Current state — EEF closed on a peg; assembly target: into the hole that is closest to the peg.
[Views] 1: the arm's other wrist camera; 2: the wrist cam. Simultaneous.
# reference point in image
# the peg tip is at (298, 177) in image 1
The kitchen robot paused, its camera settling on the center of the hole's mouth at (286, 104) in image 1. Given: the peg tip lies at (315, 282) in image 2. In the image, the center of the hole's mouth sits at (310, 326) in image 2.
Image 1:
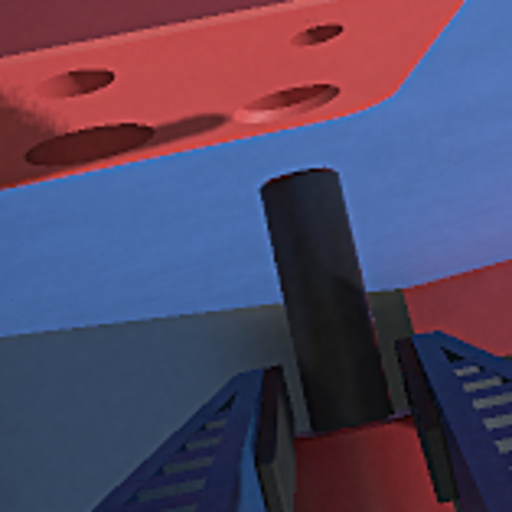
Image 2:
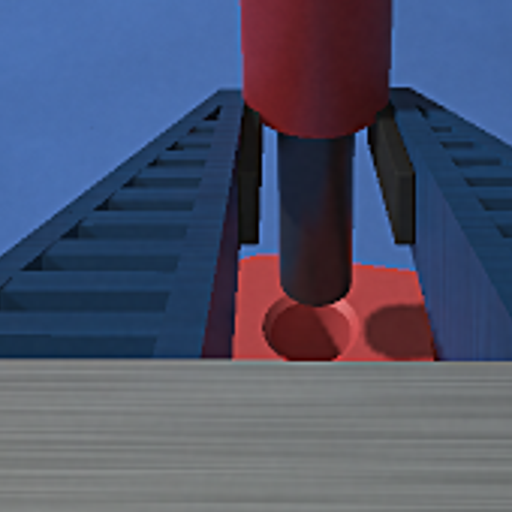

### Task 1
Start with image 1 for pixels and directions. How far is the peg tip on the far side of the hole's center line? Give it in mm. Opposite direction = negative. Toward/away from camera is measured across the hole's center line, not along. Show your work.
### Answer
Image 1: leading end at (298, 177), hole at (286, 104)
Image 2: leading end at (315, 282), hole at (310, 326)
Let g be the gap along the axis, d the offset away from image 1's camera, and s the offset to the right in image 1
s ≈ -1.1 mm
In image 1 it looks 10.8 mm out along the axis: 0.97 g + 0.25 d = 10.8
In image 2 it looks 6.5 mm out along the axis: 0.7 g + 0.72 d + 0.02 s = 6.5
Solving: g = 11.7 mm, d = -2.4 mm
So: -2.4
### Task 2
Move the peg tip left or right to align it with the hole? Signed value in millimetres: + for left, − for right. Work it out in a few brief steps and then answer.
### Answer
Leading end at (298, 177), hole at (286, 104)
Gap along the axis ≈ 11.7 mm
Pushed straight in, it lands at (278, 102)
Its miss has a component of 7.7 px left
Scale that way ≈ 6.74 px/mm
Offset = 7.7 / 6.74 = 1.1 mm
So: -1.1
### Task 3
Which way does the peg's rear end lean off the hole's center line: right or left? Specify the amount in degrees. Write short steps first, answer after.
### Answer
Leading end at (298, 177)
30 mm back along its center line: (344, 383)
If it were straight, that would be at (351, 382)
The difference has a component of 7.3 px left
At about 7.19 px/mm, that's 7.3 / 7.19 = 1.0 mm
Its rear end leans asin(1.0 / 30) = 2° that way, so its leading end points right
So: Left, 2°
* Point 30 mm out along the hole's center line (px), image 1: (338, 299)
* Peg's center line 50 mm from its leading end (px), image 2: (316, 10)
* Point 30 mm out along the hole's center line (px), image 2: (304, 181)
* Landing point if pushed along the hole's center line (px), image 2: (317, 336)
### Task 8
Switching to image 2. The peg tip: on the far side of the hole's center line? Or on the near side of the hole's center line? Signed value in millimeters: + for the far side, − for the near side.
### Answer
-2.3
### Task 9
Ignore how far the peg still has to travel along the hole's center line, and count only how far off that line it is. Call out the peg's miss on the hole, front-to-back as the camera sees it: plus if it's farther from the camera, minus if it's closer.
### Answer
-2.3 mm
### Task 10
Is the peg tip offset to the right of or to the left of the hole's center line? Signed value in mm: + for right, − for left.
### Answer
1.1
